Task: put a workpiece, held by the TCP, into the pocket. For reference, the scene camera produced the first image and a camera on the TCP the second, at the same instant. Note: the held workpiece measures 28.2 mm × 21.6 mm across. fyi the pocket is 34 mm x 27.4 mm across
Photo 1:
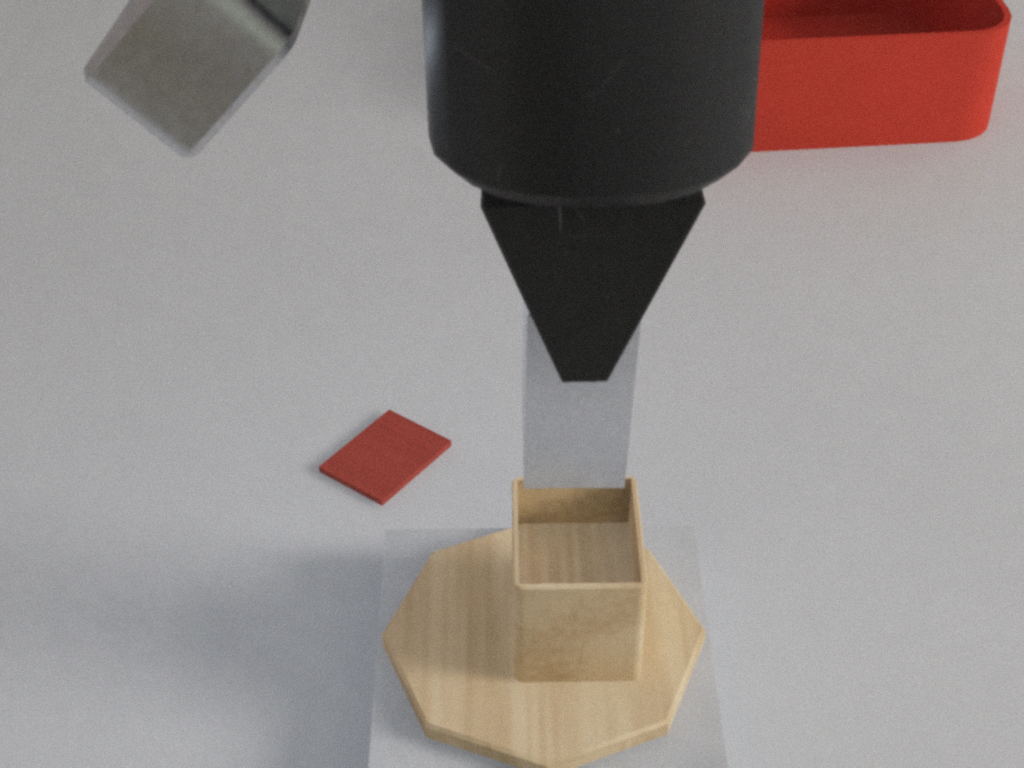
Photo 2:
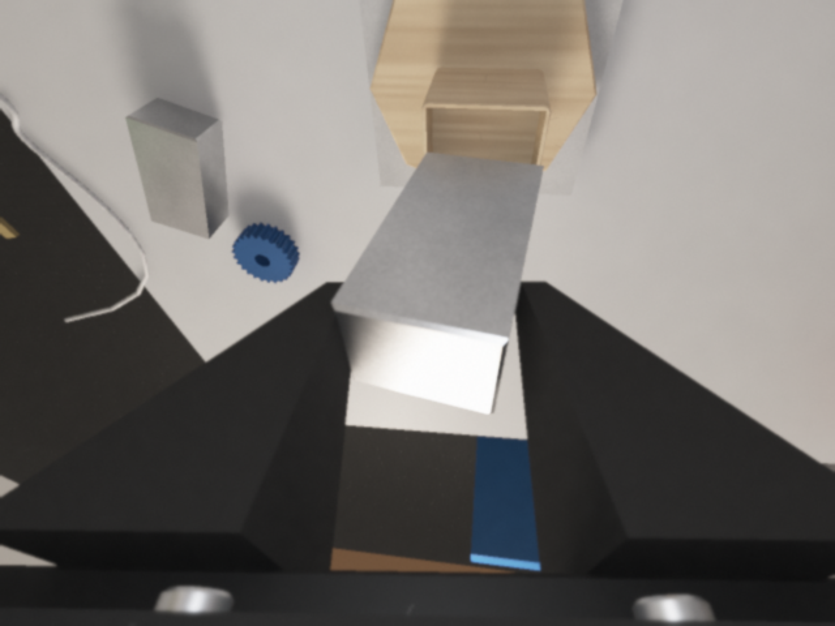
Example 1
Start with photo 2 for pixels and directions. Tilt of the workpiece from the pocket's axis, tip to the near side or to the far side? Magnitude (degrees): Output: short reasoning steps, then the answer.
If it were straight, the workpiece would be seen about 31° from end-on
It's seen about 32° from end-on
Its rear end leans 32 - 31 = 1° to the far side, so its tip points to the near side
Answer: Near side, 1 degree

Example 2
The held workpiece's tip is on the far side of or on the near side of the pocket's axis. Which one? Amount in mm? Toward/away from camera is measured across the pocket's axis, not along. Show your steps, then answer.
Photo 2: tip at (480,197), pocket at (481,156)
Photo 1: tip at (571,439), pocket at (577,529)
Let g be the gap along the axis, d the offset away from photo 2's camera, and s the offset to the right in photo 2
s ≈ 0.8 mm
In photo 2 it looks 9.9 mm out along the axis: 0.43 g + 0.9 d - 0.01 s = 9.9
In photo 1 it looks 19.7 mm out along the axis: 0.71 g + 0.04 d + 0.71 s = 19.7
Solving: g = 27.1 mm, d = -1.9 mm
Answer: Near side, 1.9 mm

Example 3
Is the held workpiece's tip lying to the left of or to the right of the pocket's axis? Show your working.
Tip at (480,197), pocket at (481,156)
Gap along the axis ≈ 27.1 mm
Pushed straight in, it lands at (484,150)
Its miss has a component of 2.7 px right
Scale that way ≈ 3.29 px/mm
Offset = 2.7 / 3.29 = 0.8 mm
Answer: Right

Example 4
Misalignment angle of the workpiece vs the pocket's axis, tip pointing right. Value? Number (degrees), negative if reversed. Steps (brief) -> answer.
Tip at (480,197)
50 mm back along its center line: (425,344)
If it were straight, that would be at (468,349)
The difference has a component of 43.9 px left
At about 5.69 px/mm, that's 43.9 / 5.69 = 7.7 mm
Its rear end leans asin(7.7 / 50) = 9° that way, so its tip points right
Answer: 9
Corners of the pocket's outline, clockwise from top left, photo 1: (517,479), (631,478), (641,582), (519,584)
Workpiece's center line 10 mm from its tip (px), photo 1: (573,410)
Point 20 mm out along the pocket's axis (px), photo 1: (579,465)
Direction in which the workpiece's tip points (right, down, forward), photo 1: [-0.01, 0.66, 0.75]
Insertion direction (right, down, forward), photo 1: [0.01, 0.77, 0.64]
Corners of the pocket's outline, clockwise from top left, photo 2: (425,107), (546,110), (530,198), (427,193)
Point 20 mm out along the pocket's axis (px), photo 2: (478,189)
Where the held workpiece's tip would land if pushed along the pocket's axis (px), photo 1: (569,526)

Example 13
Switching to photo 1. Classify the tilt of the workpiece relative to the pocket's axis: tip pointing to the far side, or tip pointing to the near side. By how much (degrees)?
Far side, 9 degrees

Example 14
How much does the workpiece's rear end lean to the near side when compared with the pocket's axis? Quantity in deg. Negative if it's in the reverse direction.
9
